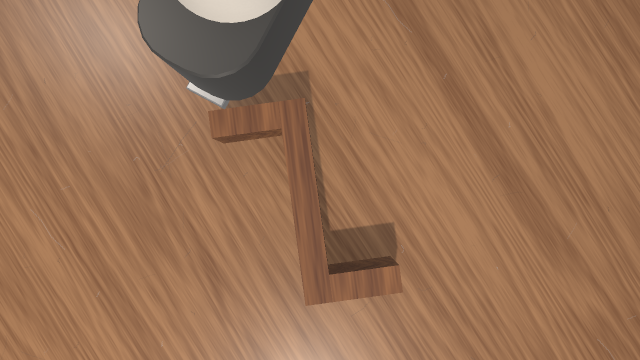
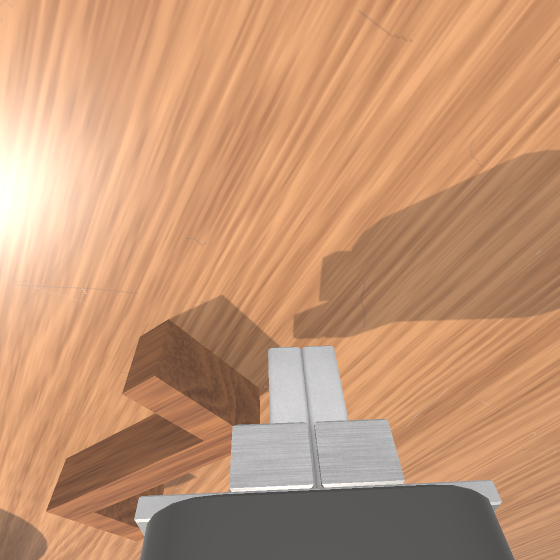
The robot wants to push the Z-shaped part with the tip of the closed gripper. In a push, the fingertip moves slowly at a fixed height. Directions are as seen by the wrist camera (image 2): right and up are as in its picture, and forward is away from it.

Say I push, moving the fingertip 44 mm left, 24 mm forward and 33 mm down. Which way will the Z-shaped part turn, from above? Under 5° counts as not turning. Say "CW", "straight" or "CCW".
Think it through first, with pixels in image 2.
The push goes from [300, 355] to [195, 419].
In image 2, it goes mostly left.
The center of mass is at [149, 452]. Projected to the push's height, it's at [150, 446].
The push's line passes through the center of mass.
Pushing left, through the center of mass, slides it with almost no turn.
Answer: straight
